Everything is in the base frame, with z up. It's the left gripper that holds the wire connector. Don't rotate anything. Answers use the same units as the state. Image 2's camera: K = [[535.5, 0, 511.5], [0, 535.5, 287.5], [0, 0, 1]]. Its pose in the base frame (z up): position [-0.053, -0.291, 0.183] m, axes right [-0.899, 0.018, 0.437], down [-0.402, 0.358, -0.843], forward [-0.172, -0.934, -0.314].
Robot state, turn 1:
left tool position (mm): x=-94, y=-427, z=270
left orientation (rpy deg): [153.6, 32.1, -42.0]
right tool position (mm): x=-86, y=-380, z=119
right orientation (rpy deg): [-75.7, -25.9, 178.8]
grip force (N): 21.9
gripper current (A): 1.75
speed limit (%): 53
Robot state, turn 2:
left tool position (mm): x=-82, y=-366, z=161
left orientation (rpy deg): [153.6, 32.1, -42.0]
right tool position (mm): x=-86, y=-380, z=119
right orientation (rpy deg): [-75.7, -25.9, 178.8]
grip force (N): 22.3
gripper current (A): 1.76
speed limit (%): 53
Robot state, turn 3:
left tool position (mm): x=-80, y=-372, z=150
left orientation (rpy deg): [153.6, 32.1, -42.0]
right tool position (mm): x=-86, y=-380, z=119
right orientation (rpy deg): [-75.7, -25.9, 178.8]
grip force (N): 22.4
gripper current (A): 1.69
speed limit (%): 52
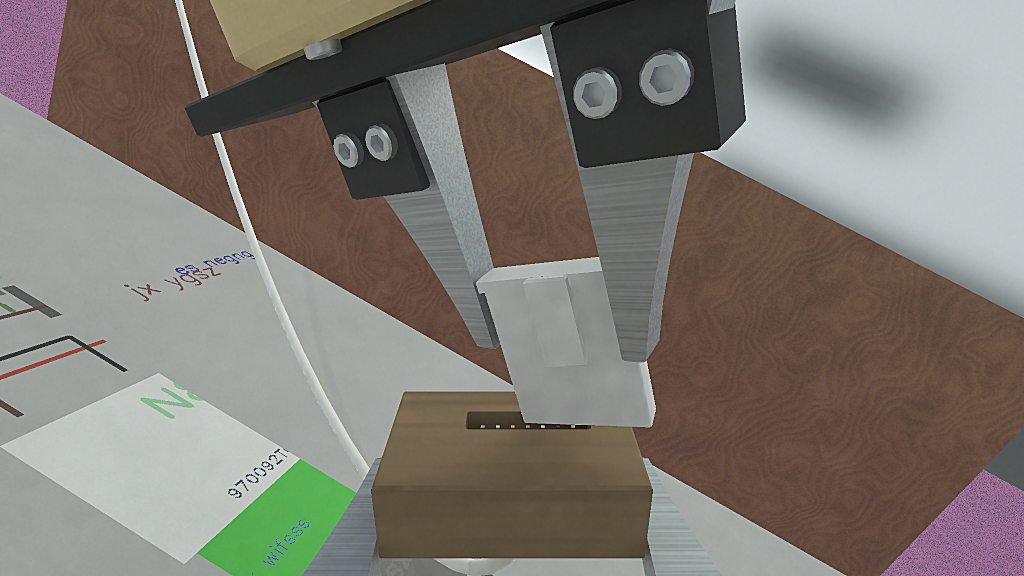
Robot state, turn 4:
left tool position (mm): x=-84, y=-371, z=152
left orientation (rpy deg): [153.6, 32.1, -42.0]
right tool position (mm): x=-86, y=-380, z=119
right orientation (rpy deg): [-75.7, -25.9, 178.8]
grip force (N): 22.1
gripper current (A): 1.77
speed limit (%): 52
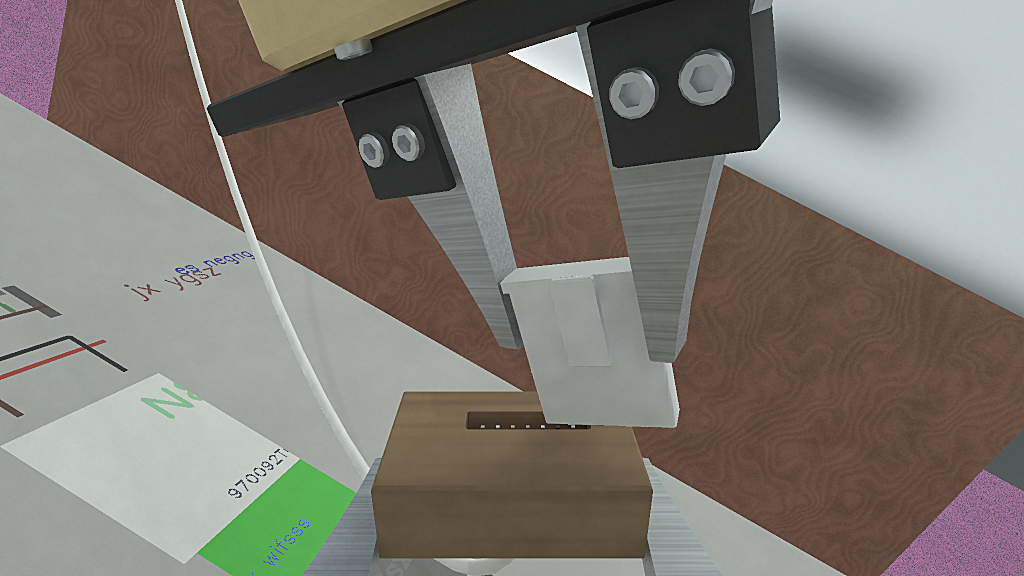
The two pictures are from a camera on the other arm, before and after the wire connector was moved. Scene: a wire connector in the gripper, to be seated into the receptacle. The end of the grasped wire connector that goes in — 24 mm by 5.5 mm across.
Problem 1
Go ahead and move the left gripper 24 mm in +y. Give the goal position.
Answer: x=-84, y=-347, z=152
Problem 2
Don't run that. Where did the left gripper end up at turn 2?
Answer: x=-82, y=-366, z=161
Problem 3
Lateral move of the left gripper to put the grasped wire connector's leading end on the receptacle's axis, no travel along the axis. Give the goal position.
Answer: x=-71, y=-378, z=146
